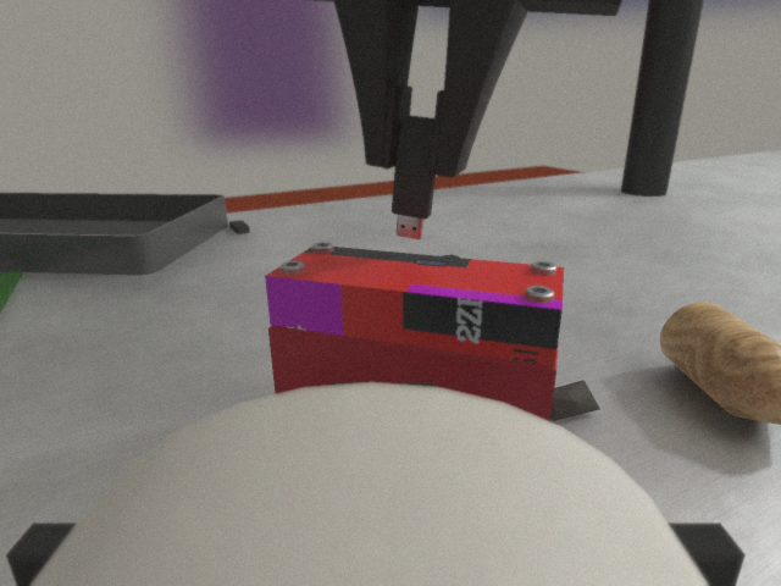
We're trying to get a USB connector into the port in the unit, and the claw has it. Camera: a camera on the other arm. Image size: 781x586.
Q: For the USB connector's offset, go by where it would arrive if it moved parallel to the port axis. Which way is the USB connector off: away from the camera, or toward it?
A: away
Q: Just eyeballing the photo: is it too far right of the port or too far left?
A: It's too far left.
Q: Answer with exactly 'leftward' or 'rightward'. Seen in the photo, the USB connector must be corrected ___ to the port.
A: rightward
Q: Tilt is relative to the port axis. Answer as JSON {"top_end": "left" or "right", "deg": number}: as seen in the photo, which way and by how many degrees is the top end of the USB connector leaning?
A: {"top_end": "right", "deg": 5}
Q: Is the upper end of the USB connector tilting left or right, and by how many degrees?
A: Right, 5 degrees
